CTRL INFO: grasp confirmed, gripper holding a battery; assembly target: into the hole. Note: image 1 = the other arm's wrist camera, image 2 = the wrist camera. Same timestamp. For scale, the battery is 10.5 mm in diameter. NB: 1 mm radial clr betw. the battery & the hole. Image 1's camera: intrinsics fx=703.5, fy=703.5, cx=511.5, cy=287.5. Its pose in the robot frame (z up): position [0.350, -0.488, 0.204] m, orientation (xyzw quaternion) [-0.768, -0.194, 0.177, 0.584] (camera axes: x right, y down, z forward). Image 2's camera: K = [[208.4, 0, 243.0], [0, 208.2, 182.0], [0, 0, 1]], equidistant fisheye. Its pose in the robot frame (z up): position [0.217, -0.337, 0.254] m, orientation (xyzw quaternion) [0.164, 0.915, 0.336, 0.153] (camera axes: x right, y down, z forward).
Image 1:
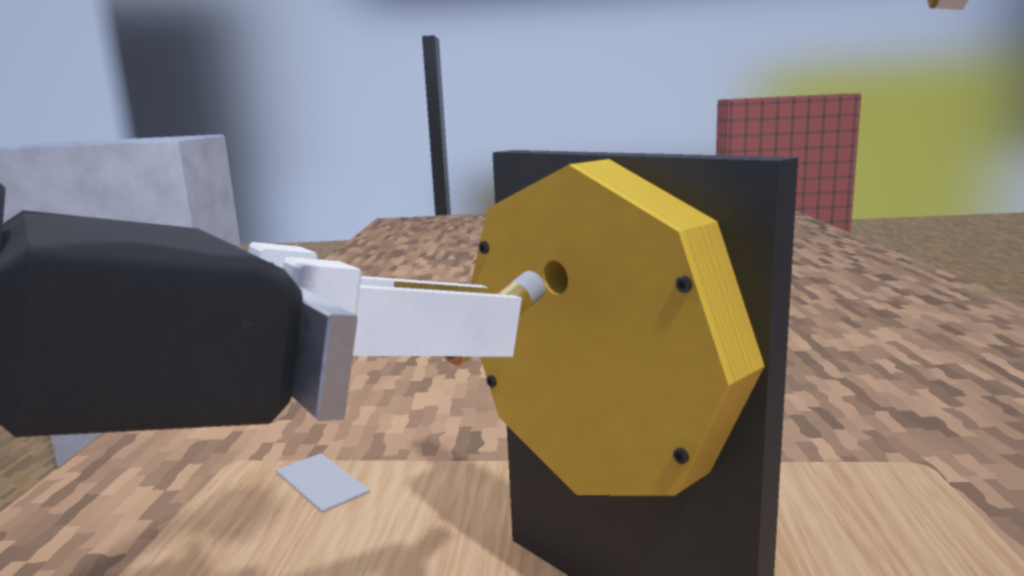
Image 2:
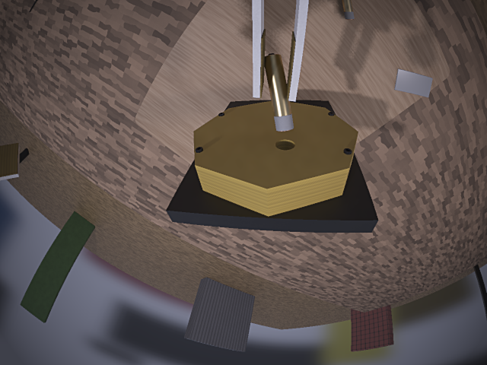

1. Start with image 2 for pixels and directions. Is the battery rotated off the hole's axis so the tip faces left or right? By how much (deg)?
right, 8°
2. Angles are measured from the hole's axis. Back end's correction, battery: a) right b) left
a
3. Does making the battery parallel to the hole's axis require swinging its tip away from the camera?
yes
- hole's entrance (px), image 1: [555, 277]
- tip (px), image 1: [534, 283]
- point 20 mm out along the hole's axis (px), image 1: [513, 289]
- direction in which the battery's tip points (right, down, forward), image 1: [0.60, -0.48, 0.64]
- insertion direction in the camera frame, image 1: [0.74, -0.20, 0.64]
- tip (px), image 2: [285, 129]
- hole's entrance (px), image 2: [285, 144]
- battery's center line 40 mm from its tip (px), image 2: [273, 62]
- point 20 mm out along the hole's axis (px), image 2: [284, 114]
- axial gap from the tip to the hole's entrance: 11 mm
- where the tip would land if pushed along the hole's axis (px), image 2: [285, 144]
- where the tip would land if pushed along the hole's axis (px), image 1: [555, 277]
